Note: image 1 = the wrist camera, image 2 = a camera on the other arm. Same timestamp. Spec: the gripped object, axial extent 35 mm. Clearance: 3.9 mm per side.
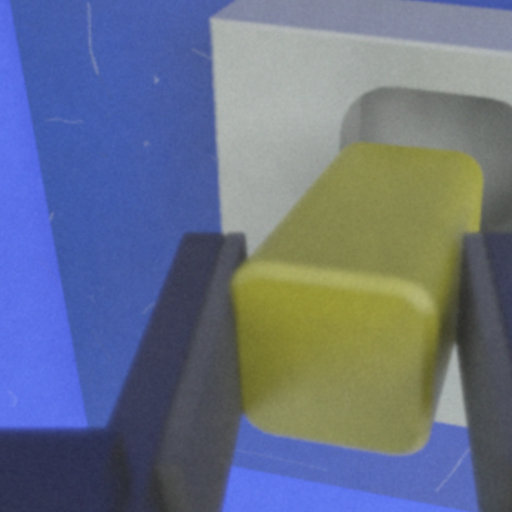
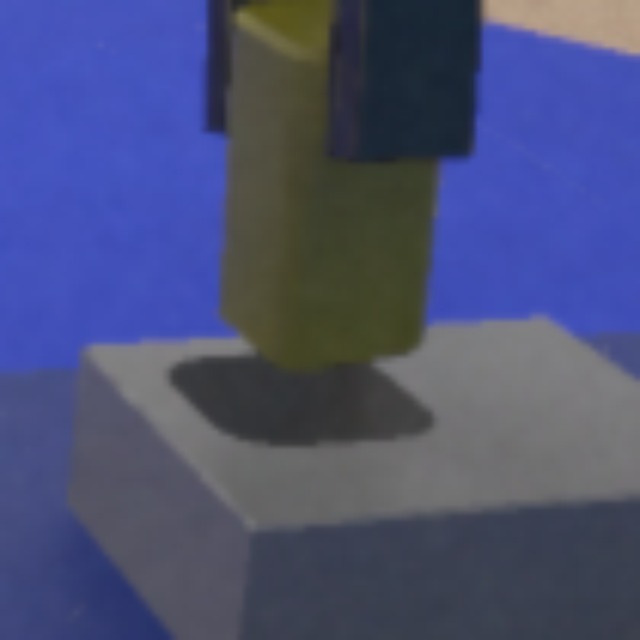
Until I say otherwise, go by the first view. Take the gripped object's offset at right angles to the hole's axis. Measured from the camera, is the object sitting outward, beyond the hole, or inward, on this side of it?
Outward
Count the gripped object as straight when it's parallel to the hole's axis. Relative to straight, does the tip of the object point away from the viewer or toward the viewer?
away
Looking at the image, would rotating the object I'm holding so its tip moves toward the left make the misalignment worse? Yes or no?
No
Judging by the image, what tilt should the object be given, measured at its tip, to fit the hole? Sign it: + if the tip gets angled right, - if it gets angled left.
-3.2°
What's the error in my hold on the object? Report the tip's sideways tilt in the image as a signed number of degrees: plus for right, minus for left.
3.2°
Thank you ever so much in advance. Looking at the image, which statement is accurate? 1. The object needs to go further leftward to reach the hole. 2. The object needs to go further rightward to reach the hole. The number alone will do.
2
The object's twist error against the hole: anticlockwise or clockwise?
The twist error is anticlockwise.
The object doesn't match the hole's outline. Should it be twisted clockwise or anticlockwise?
clockwise
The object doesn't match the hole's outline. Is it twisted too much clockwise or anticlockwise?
anticlockwise
